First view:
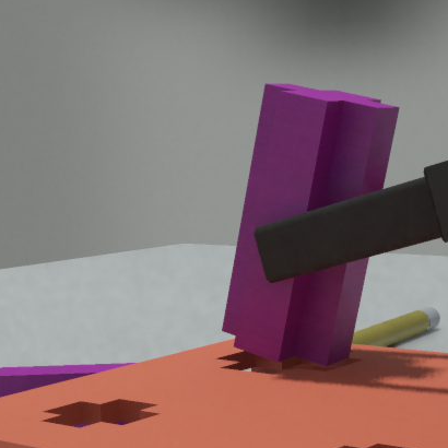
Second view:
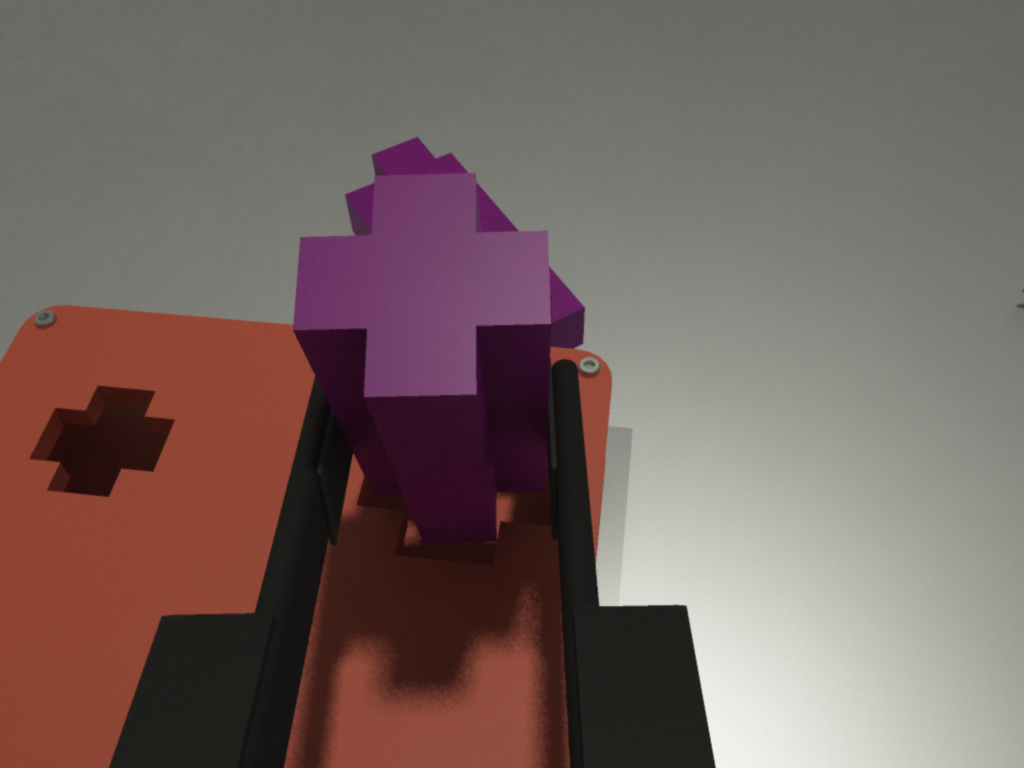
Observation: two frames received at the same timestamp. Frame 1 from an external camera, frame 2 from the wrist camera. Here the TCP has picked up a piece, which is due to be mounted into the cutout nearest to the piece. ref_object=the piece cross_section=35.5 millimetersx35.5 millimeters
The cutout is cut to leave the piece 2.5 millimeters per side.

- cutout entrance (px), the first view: (288, 359)
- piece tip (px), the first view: (284, 344)
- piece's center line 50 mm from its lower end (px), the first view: (315, 180)
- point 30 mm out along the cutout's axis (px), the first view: (284, 259)
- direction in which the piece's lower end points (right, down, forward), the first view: [-0.15, 0.96, 0.24]
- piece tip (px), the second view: (460, 459)
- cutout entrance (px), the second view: (460, 475)
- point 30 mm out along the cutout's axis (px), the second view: (449, 388)
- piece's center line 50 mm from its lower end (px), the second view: (438, 355)
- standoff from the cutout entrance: 4.4 mm
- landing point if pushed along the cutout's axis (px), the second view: (461, 470)
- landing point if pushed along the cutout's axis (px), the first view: (285, 358)

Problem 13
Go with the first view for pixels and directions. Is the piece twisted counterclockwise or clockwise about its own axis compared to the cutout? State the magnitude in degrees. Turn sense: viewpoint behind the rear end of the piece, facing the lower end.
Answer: counterclockwise, 8°

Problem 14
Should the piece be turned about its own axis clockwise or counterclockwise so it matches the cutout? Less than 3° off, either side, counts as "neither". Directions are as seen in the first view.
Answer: clockwise

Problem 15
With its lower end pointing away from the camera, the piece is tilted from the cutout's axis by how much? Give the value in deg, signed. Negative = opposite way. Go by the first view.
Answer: 7

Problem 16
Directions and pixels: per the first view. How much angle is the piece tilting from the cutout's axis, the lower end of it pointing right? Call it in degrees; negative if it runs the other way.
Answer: -12

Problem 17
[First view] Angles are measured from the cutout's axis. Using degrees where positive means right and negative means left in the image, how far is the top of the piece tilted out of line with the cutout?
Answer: 12°

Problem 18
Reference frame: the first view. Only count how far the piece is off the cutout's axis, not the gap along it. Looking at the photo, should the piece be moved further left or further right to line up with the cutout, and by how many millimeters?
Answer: Further right, 0.9 mm

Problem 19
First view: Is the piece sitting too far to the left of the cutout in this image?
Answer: Yes

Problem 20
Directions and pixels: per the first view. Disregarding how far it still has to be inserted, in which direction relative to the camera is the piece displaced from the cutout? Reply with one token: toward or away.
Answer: away

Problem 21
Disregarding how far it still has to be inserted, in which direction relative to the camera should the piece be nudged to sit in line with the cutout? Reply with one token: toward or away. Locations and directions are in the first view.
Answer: toward
